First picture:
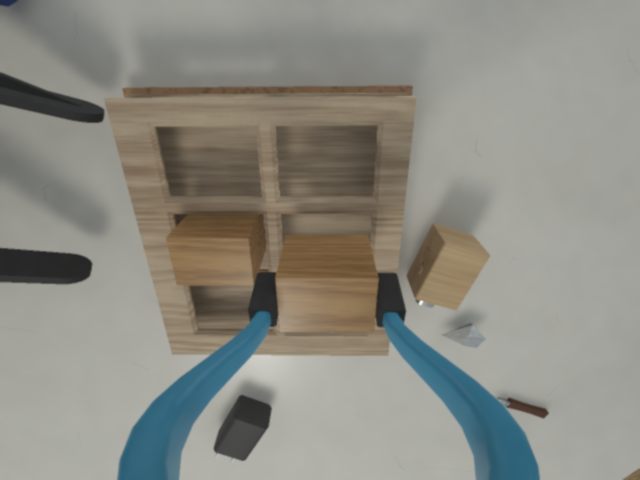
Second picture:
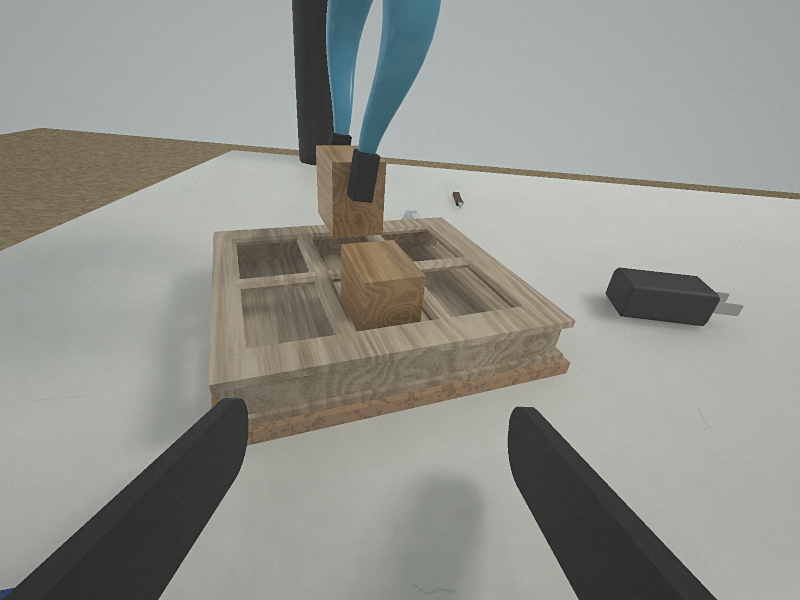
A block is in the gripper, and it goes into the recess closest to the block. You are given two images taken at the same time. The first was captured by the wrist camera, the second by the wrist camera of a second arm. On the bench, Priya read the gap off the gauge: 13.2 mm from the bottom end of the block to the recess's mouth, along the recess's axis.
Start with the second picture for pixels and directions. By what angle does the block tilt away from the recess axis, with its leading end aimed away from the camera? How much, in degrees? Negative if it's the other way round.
0
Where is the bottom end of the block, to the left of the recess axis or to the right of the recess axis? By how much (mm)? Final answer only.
0.0 mm
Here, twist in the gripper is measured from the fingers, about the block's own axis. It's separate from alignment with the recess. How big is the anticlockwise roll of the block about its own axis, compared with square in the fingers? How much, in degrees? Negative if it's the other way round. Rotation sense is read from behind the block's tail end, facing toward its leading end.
0
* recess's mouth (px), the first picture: [326, 245]
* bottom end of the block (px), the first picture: [326, 259]
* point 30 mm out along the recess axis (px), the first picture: [326, 279]
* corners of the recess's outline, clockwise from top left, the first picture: [280, 215], [372, 215], [368, 272], [283, 272]
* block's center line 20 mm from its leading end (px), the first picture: [326, 284]
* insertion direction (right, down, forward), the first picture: [0.02, -0.45, 0.89]
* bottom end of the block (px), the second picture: [348, 223]
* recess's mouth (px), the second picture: [348, 247]
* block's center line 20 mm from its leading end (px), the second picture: [349, 183]
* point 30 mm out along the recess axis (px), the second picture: [348, 190]
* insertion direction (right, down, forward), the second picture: [-0.06, 0.85, 0.53]
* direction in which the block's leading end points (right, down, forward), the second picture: [-0.06, 0.85, 0.53]
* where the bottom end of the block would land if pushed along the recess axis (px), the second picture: [348, 247]
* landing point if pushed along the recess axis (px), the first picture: [326, 245]
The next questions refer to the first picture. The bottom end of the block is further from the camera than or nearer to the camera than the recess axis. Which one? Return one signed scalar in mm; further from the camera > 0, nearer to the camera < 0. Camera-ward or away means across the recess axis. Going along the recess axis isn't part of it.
0.1
